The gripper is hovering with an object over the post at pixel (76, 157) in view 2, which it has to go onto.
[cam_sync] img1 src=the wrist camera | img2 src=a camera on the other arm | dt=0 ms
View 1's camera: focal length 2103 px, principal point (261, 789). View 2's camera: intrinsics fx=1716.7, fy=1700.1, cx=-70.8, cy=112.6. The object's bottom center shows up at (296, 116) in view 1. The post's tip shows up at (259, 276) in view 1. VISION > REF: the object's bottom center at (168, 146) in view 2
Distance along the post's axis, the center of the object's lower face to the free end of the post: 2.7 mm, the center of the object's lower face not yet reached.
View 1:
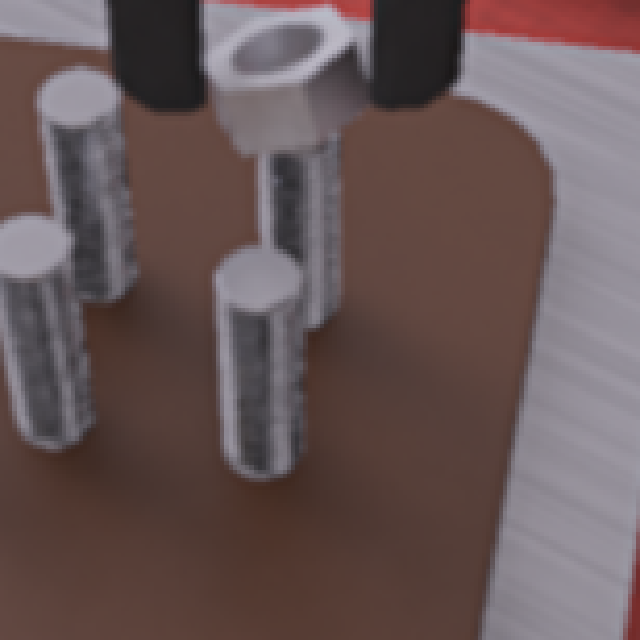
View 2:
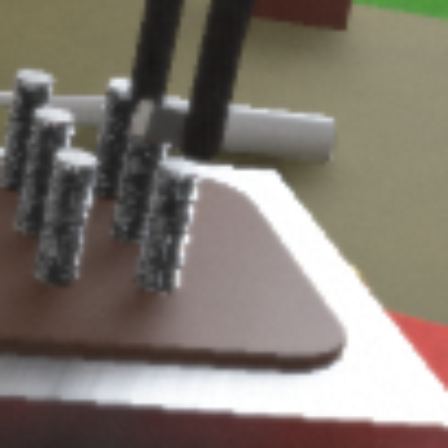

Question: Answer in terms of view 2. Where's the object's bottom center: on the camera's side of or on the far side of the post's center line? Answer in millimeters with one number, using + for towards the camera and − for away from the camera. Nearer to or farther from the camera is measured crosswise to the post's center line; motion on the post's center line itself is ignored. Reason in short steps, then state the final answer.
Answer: View 2: bottom at (168, 146), post at (76, 157)
View 1: bottom at (296, 116), post at (259, 276)
Let g be the gap along the axis, d the offset away from view 2's camera, and s the offset to the right in view 2
s ≈ 11.9 mm
In view 2 it looks 3.6 mm out along the axis: 0.93 g + 0.36 d - 0.01 s = 3.6
In view 1 it looks 2.8 mm across the axis (right is positive): -0.87 d + 0.49 s = 2.8
Solving: g = 2.7 mm, d = 3.5 mm
Final answer: -3.5

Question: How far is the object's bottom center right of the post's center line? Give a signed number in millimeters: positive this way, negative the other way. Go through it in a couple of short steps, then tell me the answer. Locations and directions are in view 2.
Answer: Bottom at (168, 146), post at (76, 157)
Gap along the axis ≈ 2.7 mm
Pushed straight on, it lands at (165, 165)
Its miss has a component of 88.5 px right
Scale that way ≈ 7.44 px/mm
Offset = 88.5 / 7.44 = 11.9 mm
Final answer: 11.9

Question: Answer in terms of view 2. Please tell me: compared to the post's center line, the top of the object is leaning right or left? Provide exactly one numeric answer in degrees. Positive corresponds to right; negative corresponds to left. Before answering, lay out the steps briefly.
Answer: Bottom at (168, 146)
10 mm back along its center line: (190, 76)
If it were straight, that would be at (183, 78)
The difference has a component of 7.6 px right
At about 7.52 px/mm, that's 7.6 / 7.52 = 1.0 mm
Its top leans asin(1.0 / 10) = 6° that way, so its bottom points left
Final answer: 6

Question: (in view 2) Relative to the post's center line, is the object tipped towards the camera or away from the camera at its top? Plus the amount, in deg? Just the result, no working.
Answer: away, 20°

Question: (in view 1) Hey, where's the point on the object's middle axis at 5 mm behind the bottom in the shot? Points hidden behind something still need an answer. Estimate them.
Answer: (277, 49)

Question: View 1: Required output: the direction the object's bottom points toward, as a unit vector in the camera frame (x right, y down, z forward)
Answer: [0.26, 0.67, 0.69]

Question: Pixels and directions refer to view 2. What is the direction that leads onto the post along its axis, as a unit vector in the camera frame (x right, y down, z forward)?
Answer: [-0.14, 0.93, 0.35]

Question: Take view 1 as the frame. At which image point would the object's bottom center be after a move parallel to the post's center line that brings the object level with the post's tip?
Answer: (296, 146)

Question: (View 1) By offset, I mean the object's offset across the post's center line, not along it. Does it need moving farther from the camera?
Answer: No.

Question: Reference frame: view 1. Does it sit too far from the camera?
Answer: Yes.
